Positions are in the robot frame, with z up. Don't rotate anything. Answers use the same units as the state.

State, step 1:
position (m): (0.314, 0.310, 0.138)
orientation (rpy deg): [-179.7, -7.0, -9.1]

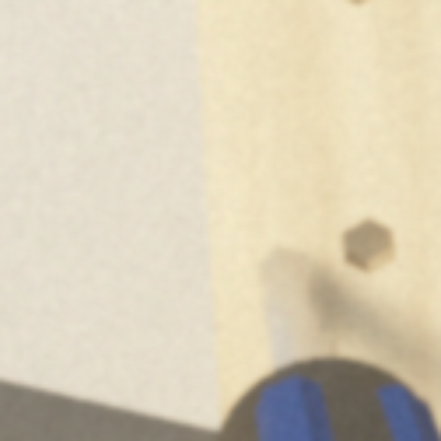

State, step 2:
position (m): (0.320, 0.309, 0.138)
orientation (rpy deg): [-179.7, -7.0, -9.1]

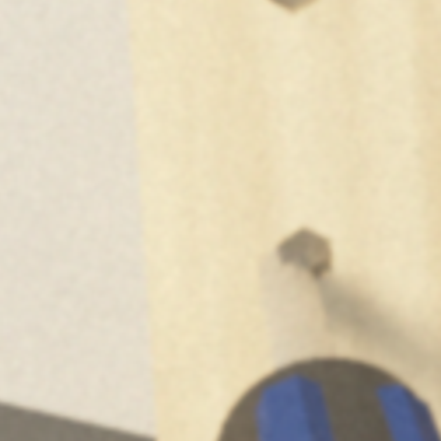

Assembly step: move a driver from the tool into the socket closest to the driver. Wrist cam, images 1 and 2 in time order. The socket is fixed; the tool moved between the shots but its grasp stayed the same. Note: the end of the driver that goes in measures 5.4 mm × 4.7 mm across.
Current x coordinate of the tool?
0.320
